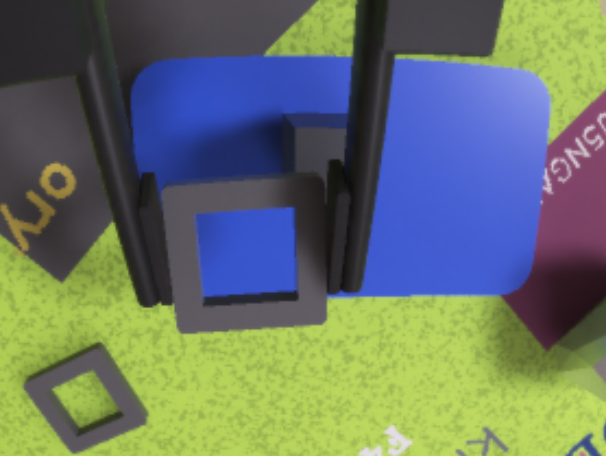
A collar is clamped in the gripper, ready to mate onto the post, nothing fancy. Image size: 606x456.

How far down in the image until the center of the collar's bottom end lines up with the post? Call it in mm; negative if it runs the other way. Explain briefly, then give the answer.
Leading end at (247, 249), post at (336, 168)
Gap along the axis ≈ 8.8 mm
Pushed straight on, it lands at (246, 237)
Its miss has a component of 69.1 px down in the image
Scale that way ≈ 4.54 px/mm
Offset = 69.1 / 4.54 = 15.2 mm
Answer: -15.2
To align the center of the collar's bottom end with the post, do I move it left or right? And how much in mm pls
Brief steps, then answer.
Leading end at (247, 249), post at (336, 168)
Gap along the axis ≈ 8.8 mm
Pushed straight on, it lands at (246, 237)
Its miss has a component of 89.0 px left
Scale that way ≈ 4.69 px/mm
Offset = 89.0 / 4.69 = 19.0 mm
Answer: 19.0 mm right
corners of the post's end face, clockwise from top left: (295, 128), (377, 128), (374, 207), (295, 207)
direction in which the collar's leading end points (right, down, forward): [-0.04, -0.47, 0.88]
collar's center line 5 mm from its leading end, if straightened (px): (247, 257)
